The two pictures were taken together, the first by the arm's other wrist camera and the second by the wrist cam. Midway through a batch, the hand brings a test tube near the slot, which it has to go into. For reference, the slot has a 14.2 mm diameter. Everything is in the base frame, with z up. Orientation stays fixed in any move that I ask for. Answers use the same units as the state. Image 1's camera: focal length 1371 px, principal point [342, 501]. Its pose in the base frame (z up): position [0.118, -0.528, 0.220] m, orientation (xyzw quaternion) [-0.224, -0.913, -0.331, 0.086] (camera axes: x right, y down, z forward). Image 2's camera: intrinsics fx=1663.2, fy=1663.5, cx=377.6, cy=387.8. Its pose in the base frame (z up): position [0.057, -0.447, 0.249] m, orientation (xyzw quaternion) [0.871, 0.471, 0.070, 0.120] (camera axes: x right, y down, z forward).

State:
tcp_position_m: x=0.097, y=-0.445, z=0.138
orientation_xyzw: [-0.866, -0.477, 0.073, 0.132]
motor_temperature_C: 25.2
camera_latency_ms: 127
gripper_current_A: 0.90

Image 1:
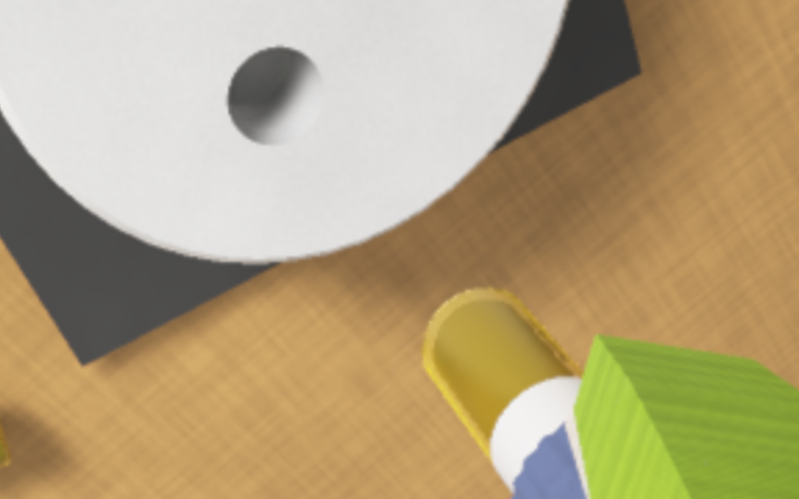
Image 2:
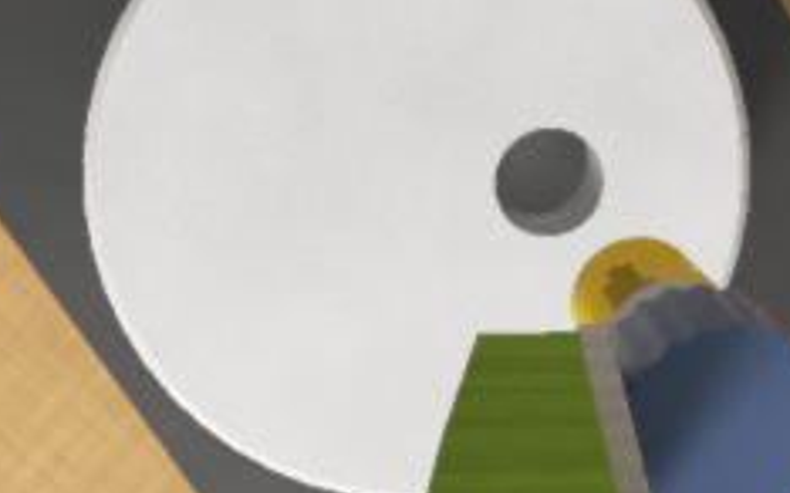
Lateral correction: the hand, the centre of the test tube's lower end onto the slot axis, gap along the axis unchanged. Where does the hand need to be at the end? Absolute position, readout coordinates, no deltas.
x=0.098, y=-0.445, z=0.138
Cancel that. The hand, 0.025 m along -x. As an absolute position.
x=0.072, y=-0.445, z=0.138
